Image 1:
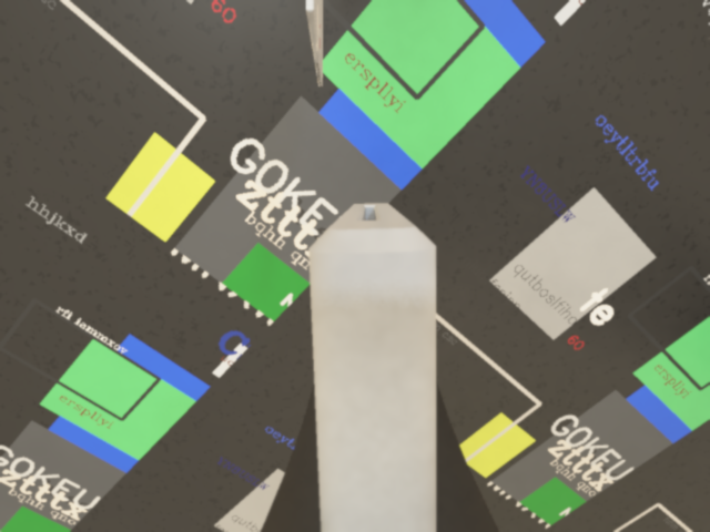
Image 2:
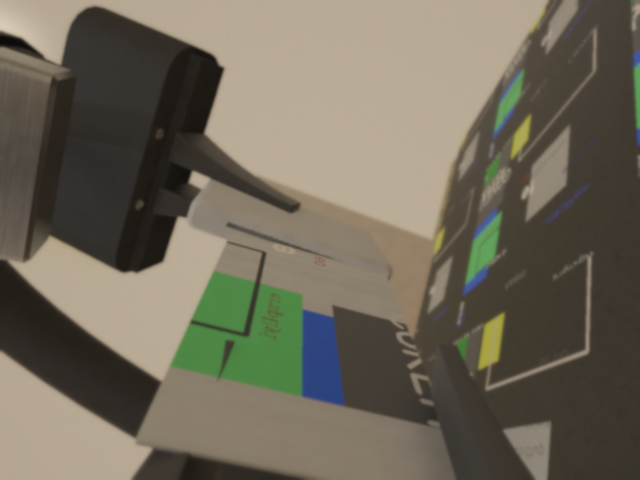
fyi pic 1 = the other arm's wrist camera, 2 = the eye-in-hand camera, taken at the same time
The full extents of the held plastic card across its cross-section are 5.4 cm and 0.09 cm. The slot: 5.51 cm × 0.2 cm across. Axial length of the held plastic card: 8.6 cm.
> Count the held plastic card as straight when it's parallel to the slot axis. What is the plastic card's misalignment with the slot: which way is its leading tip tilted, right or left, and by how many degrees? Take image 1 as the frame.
Left, 3 degrees
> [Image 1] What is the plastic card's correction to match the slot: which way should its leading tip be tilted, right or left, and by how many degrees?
Right, 3 degrees
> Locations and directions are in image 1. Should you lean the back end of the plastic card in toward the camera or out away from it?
away
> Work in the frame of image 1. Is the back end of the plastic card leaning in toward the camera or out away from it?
toward
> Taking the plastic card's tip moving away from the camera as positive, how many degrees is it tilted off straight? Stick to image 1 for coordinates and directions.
2°
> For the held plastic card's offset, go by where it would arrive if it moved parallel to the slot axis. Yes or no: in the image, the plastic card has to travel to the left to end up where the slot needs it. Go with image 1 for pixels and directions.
No
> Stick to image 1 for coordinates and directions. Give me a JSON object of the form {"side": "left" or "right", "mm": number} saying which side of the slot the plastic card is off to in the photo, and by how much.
{"side": "left", "mm": 8.6}
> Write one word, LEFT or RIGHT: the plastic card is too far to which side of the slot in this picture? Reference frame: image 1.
LEFT
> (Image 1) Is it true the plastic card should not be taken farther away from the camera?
Yes
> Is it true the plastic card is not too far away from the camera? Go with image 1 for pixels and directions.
No
